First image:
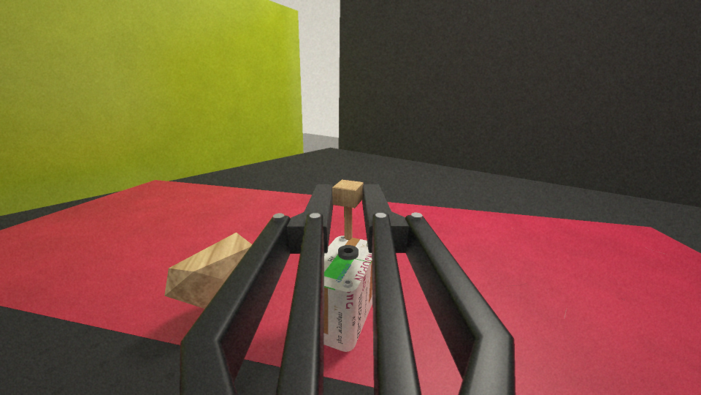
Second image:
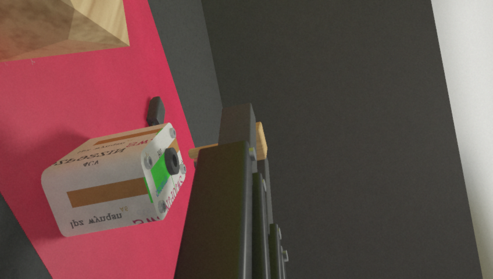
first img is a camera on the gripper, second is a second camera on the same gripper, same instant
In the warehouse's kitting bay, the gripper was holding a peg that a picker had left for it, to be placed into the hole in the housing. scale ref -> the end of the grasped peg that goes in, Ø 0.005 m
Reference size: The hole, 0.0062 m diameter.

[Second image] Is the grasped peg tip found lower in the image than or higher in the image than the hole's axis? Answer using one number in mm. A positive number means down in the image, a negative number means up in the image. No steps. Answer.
-2
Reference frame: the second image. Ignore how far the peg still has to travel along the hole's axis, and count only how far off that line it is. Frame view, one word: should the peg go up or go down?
down
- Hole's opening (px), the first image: (348, 250)
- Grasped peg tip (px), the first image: (348, 238)
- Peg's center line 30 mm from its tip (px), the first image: (348, 194)
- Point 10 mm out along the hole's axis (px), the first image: (348, 236)
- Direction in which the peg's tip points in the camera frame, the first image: [0.00, 0.92, 0.39]
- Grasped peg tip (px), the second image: (189, 154)
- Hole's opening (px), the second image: (174, 160)
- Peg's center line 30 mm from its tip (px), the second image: (251, 142)
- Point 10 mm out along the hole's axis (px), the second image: (195, 156)
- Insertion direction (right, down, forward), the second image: [-0.97, 0.19, 0.11]
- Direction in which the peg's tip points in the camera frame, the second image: [-0.97, 0.19, 0.15]
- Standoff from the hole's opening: 7 mm
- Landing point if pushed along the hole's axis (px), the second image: (175, 157)
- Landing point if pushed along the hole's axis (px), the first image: (348, 248)
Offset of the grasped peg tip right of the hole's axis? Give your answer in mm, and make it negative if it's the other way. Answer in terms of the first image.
0
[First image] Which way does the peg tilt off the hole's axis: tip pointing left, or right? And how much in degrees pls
Right, 1°
